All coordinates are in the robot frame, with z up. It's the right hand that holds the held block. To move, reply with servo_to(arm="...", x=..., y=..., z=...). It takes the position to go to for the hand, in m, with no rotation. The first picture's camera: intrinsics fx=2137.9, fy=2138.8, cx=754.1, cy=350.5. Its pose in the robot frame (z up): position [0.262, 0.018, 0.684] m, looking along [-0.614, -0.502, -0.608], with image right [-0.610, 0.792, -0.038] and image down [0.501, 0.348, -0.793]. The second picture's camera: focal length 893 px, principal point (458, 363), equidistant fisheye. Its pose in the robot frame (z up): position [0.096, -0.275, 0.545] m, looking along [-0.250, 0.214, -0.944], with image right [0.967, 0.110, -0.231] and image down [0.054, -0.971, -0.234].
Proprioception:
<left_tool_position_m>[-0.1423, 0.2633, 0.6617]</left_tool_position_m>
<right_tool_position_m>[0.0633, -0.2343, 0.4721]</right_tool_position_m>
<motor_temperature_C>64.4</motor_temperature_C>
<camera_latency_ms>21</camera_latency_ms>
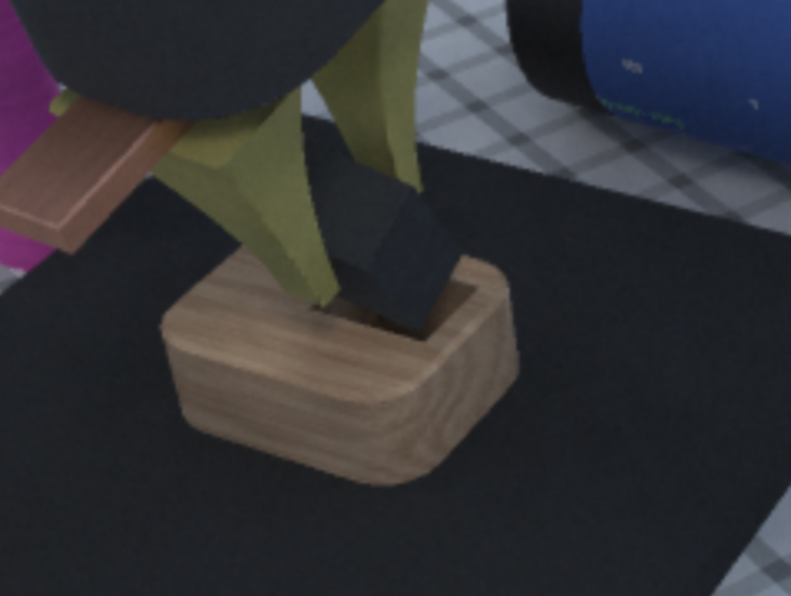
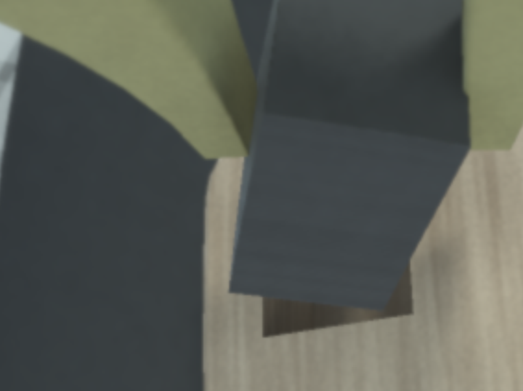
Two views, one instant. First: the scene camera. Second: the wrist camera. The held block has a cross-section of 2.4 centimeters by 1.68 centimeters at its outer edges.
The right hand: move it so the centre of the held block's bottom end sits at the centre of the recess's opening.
servo_to(arm="right", x=0.0632, y=-0.2336, z=0.4657)
